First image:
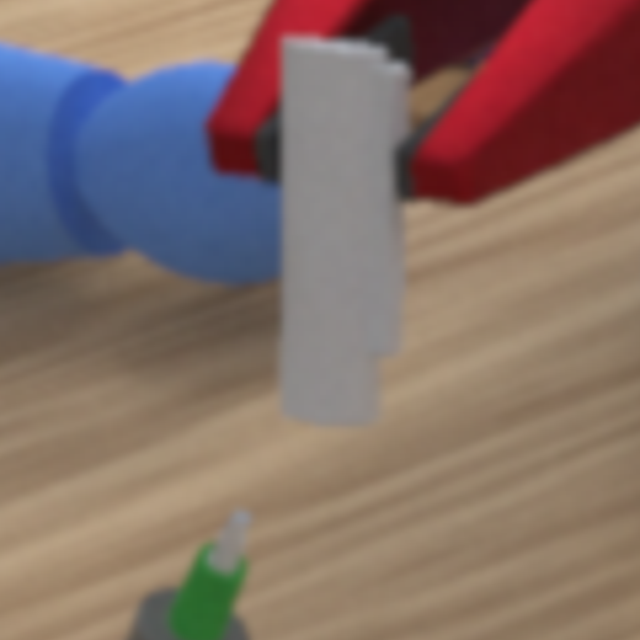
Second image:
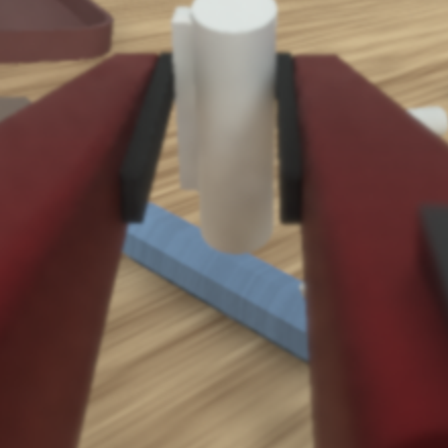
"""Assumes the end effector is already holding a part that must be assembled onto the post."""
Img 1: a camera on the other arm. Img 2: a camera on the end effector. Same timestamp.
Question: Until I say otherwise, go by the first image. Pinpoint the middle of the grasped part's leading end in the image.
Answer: [330, 417]

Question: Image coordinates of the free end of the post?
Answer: [242, 517]

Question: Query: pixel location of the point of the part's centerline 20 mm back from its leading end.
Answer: [333, 211]

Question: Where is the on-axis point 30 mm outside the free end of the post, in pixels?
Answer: [338, 293]

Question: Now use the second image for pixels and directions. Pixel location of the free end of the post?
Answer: [305, 284]

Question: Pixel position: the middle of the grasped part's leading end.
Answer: [236, 227]

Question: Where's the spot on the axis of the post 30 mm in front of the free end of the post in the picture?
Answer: [204, 106]

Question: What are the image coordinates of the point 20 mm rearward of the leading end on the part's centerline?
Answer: [235, 110]

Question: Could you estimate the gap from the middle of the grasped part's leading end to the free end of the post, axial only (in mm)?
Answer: 14.0 mm

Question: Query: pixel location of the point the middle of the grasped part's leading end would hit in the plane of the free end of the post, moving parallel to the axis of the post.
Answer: [284, 310]

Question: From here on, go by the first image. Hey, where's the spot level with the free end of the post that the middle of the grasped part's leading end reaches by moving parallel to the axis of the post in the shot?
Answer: [286, 515]

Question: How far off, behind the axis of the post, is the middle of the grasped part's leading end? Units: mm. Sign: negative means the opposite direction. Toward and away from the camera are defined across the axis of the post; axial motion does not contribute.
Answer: 3.3

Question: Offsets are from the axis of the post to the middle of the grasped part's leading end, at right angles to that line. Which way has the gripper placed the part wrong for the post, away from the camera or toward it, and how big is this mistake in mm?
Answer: Away from the camera, 3.3 mm.

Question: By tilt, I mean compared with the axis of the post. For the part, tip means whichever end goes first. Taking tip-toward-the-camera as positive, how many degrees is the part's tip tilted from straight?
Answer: 24 degrees

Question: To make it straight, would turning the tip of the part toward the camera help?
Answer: No

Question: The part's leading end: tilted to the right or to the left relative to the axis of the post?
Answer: Right

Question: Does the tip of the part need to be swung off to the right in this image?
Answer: No.
